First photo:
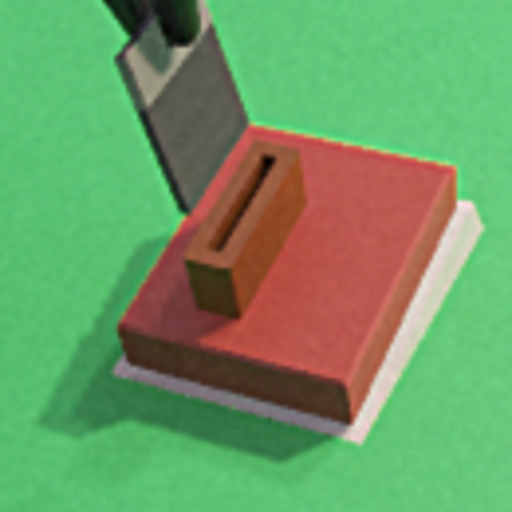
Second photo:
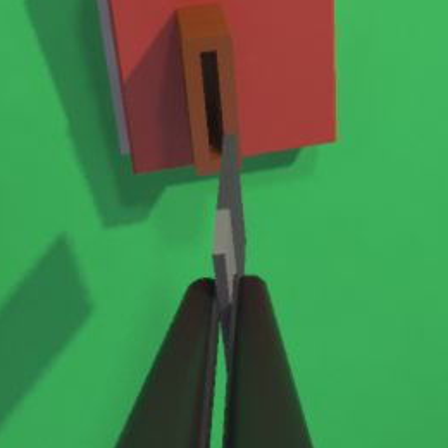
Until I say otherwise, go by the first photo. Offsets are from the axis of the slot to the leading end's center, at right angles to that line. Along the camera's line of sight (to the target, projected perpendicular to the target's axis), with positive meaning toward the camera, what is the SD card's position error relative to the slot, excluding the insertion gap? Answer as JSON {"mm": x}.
{"mm": 7.4}

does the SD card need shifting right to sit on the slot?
yes

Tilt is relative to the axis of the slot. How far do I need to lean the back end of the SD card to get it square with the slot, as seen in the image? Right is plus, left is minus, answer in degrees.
8°

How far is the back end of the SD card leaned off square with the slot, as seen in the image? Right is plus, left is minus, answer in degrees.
-8°

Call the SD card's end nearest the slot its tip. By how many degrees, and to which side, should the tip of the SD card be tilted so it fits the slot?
8° to the left

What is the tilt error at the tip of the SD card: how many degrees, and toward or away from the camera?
8° toward the camera
